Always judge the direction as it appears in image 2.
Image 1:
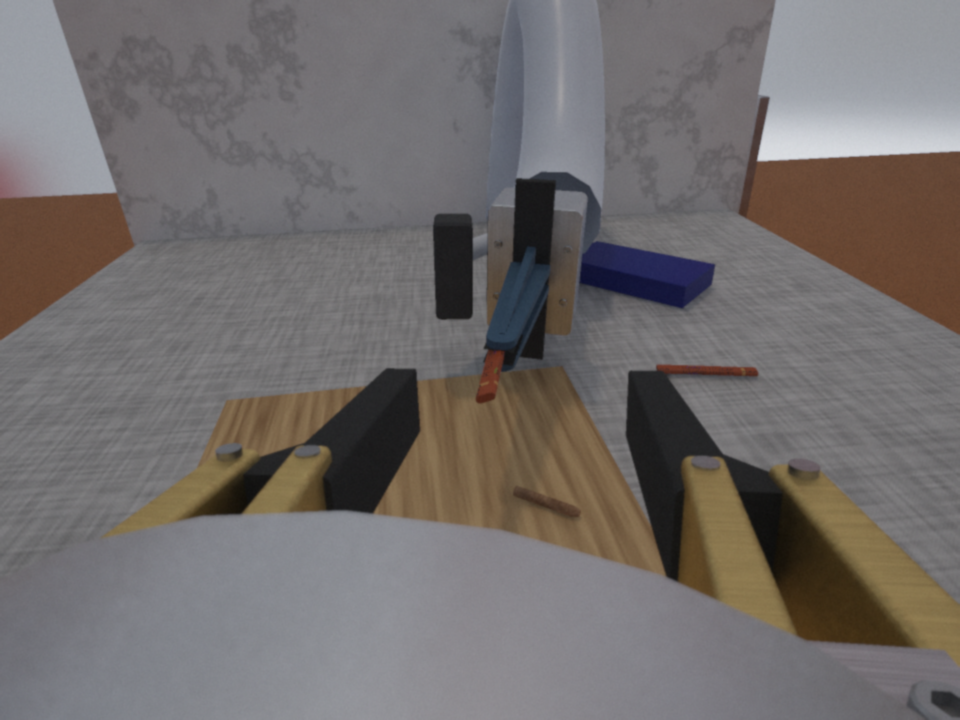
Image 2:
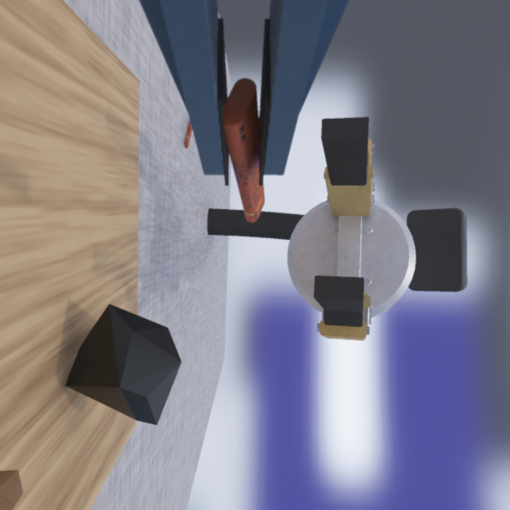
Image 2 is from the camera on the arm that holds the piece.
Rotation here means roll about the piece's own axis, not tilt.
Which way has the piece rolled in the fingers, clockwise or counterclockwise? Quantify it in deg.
24 degrees clockwise
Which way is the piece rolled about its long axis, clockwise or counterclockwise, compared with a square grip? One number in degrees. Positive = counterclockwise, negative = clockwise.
-24
